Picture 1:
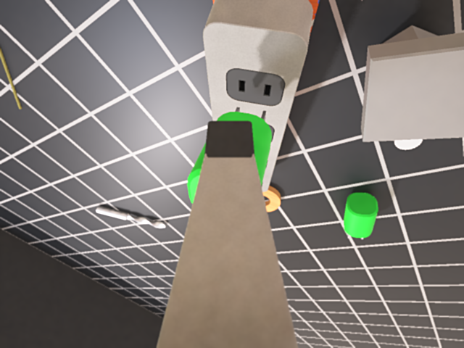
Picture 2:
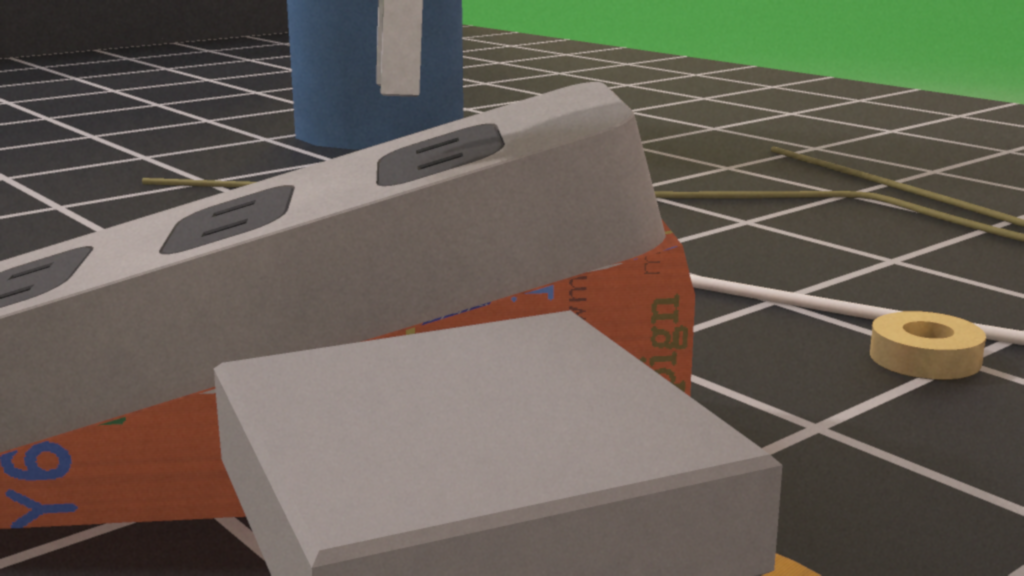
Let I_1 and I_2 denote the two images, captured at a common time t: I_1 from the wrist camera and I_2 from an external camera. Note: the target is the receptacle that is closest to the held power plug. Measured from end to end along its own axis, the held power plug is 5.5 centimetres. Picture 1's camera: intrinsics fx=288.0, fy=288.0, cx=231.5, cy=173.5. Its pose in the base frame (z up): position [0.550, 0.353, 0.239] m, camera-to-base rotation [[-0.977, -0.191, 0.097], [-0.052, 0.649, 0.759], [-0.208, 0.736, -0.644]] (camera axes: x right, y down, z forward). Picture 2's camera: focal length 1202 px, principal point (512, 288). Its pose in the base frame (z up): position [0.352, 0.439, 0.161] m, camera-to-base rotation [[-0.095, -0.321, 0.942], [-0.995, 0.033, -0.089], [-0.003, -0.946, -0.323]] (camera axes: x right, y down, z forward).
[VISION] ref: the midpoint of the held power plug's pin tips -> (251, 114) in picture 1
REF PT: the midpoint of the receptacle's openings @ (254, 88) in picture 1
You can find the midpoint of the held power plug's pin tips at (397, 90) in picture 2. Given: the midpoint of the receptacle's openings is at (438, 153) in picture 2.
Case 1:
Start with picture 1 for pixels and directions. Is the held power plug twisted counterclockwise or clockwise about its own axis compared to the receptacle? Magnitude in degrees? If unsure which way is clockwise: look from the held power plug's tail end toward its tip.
Counterclockwise, 4 deg

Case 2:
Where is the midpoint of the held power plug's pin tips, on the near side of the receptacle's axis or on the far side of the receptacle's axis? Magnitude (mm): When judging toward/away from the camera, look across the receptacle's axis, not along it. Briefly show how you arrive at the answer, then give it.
Picture 1: tip at (251, 114), receptacle at (254, 88)
Picture 2: tip at (397, 90), receptacle at (438, 153)
Let g be the gap along the axis, d the offset away from picture 1's camera, and s the offset to the right in picture 1
s ≈ 1.3 mm
In picture 1 it looks 11.9 mm out along the axis: 0.75 g + 0.66 d = 11.9
In picture 2 it looks -3.6 mm across the axis (right is positive): -0.99 d - 0.12 s = -3.6
Solving: g = 12.8 mm, d = 3.5 mm
=> Far side, 3.5 mm

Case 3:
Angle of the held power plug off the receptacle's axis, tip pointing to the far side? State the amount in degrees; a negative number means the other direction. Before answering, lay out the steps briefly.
Tip at (251, 114)
10 mm back along its center line: (247, 125)
If it were straight, that would be at (247, 131)
The difference has a component of 4.0 px to the near side
At about 1.21 px/mm, that's 4.0 / 1.21 = 3.3 mm
Its tail end leans asin(3.3 / 10) = 19° that way, so its tip points to the far side
=> +19

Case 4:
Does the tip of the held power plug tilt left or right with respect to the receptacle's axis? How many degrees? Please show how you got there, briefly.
Tip at (251, 114)
10 mm back along its center line: (247, 125)
If it were straight, that would be at (247, 131)
The difference has a component of 1.5 px left
At about 2.16 px/mm, that's 1.5 / 2.16 = 0.7 mm
Its tail end leans asin(0.7 / 10) = 4° that way, so its tip points right
=> Right, 4 deg

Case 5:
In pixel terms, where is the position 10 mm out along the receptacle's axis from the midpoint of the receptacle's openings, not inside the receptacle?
(250, 104)

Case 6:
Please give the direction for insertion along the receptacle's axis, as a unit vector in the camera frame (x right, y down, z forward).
[0.21, -0.89, 0.41]

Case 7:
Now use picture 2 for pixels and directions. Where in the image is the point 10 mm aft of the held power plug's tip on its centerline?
(398, 31)

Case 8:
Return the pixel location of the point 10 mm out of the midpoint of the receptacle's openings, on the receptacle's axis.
(421, 99)

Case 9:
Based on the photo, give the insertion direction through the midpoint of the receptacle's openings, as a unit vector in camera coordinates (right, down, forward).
[0.28, 0.90, 0.34]

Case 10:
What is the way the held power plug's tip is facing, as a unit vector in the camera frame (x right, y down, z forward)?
[-0.06, 0.96, 0.28]

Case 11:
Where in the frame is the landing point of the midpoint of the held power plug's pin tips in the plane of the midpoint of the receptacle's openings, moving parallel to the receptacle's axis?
(419, 160)

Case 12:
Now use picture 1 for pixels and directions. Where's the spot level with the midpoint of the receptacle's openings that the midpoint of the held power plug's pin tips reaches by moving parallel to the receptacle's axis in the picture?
(256, 93)
